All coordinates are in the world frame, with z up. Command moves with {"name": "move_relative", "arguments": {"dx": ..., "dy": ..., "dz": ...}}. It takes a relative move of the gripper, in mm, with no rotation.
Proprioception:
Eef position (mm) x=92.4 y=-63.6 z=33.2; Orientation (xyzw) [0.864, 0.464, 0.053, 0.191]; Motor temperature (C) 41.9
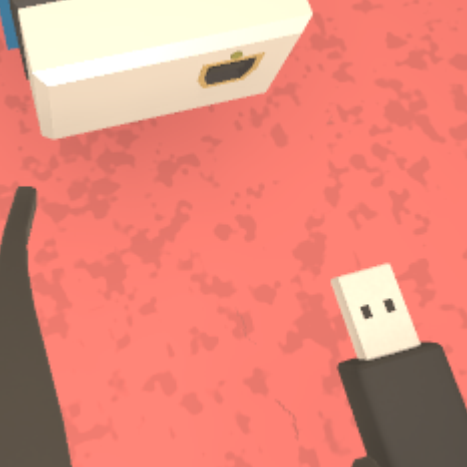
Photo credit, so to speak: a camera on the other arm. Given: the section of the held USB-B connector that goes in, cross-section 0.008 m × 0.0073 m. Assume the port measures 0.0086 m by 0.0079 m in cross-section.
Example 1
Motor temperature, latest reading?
41.9 C
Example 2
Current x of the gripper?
92.4 mm
